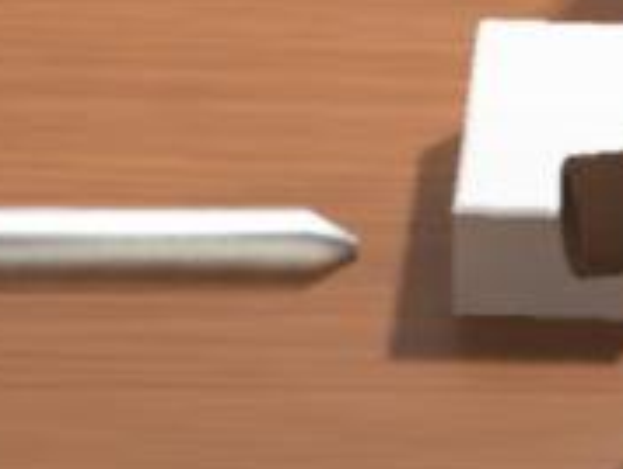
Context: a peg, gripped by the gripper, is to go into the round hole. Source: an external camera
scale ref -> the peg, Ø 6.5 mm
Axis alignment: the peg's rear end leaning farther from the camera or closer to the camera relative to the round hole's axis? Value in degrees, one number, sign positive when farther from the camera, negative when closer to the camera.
-4
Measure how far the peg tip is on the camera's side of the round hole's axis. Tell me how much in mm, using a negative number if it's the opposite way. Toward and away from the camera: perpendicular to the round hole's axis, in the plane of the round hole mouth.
-1.3
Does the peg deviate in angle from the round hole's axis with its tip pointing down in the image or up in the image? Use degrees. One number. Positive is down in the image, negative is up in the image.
5
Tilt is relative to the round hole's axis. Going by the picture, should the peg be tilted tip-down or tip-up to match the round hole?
tip-up
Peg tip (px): (355, 249)
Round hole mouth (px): (569, 217)
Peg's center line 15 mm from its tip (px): (155, 250)
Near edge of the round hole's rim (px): (577, 216)
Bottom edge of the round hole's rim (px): (573, 263)
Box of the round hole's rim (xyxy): [559, 171, 578, 263]
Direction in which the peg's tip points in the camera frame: [0.92, 0.01, 0.40]
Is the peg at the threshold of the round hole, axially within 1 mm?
No
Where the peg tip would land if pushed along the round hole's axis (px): (567, 229)
